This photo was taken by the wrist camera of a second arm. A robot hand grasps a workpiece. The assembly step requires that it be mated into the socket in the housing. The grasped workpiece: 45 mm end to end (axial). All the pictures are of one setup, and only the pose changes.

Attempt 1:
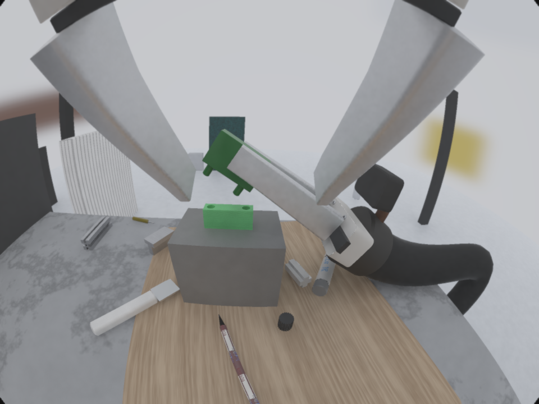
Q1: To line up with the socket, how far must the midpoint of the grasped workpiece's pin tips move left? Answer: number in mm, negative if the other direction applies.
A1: -7.0

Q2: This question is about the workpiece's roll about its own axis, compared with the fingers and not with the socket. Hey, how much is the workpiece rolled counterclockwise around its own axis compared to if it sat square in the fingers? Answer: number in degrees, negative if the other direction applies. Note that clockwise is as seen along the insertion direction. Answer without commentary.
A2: 0
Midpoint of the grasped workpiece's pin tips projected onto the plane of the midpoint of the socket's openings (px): (221, 204)

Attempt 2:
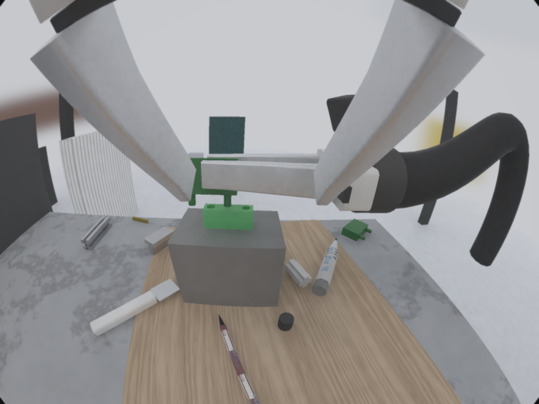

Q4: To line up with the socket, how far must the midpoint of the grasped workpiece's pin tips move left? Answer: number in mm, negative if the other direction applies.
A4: -17.9

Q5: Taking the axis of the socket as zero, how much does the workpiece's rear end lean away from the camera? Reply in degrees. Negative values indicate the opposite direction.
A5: 12

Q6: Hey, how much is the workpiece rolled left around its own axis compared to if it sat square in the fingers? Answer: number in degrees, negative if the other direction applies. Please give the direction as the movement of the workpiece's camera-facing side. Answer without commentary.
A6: 0
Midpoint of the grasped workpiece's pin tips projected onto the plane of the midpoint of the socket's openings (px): (209, 208)

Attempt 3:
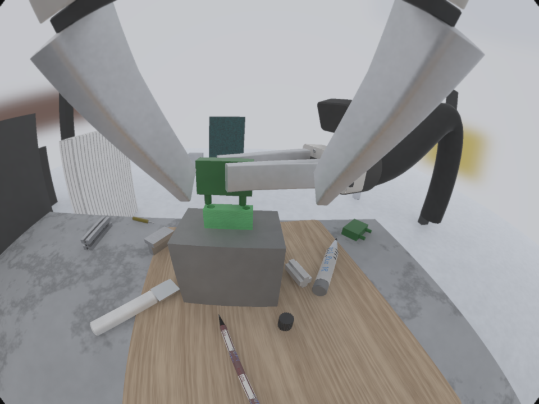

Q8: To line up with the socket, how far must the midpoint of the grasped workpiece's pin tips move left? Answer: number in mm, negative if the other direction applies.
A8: -3.0

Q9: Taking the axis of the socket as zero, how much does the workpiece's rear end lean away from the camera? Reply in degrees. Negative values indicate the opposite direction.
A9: 1

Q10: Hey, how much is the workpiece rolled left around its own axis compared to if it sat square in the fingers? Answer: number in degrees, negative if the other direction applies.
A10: 23
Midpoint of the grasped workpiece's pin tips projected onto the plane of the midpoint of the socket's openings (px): (225, 205)

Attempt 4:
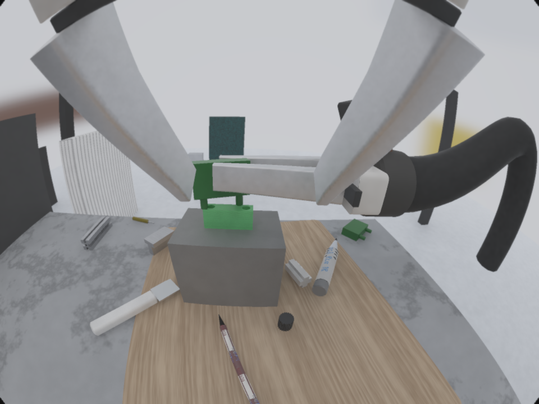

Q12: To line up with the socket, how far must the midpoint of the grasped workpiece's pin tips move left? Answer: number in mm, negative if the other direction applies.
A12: -6.0

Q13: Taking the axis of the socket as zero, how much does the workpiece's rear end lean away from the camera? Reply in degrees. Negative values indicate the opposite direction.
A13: 3

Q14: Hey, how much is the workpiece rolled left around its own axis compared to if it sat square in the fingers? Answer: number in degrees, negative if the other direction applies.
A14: -17
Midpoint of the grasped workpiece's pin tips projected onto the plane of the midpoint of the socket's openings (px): (222, 207)

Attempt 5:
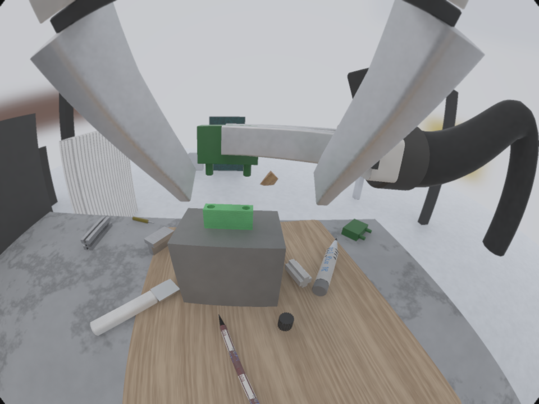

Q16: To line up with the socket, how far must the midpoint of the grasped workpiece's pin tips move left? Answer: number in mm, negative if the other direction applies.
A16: 0.0

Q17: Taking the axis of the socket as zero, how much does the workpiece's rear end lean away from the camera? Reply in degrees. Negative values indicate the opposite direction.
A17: 0

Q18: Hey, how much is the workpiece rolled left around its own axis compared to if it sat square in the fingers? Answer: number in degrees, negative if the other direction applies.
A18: 0
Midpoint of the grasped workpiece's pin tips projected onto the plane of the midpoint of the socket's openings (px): (228, 207)

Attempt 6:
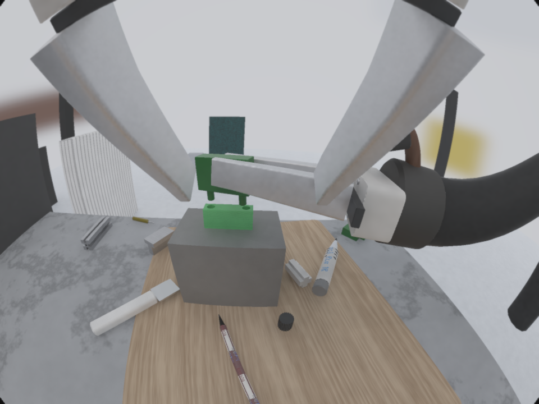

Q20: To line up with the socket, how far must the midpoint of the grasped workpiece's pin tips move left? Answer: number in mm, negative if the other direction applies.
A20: -1.7

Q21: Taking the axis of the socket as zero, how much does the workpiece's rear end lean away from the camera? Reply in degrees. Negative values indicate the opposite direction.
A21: -1

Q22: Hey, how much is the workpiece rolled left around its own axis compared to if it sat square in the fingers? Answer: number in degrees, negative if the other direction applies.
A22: 4
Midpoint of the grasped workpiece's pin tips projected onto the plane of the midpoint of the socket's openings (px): (226, 206)
